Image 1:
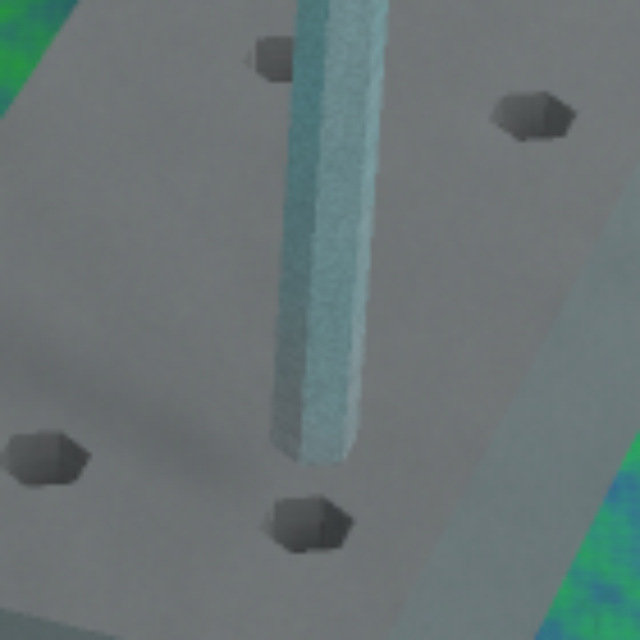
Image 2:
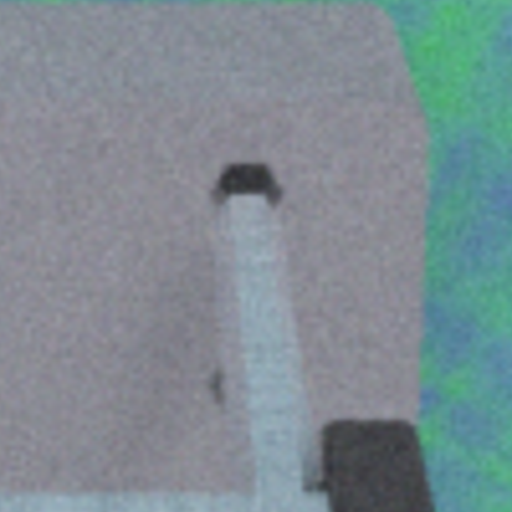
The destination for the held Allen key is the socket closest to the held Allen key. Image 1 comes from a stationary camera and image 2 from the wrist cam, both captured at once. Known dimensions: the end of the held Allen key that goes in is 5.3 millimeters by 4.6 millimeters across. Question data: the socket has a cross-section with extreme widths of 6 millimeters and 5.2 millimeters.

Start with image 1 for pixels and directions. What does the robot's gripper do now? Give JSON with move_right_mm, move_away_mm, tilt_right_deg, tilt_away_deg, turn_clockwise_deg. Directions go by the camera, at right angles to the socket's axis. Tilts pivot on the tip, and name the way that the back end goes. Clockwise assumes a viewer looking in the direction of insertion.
{"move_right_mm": -0.1, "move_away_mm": -0.2, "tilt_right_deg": 0, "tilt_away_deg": 0, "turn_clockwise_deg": 0}
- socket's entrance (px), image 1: (307, 524)
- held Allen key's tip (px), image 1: (313, 444)
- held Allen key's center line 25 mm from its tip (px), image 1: (336, 96)
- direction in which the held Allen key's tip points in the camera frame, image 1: [-0.03, 0.73, 0.68]
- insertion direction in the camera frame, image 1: [-0.03, 0.73, 0.68]
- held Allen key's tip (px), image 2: (246, 221)
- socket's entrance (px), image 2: (246, 193)
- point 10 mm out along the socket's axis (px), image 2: (251, 241)
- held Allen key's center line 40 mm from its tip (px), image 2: (272, 467)
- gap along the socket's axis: 5.9 mm
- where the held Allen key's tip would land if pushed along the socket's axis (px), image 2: (243, 193)
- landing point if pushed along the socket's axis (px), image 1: (308, 522)
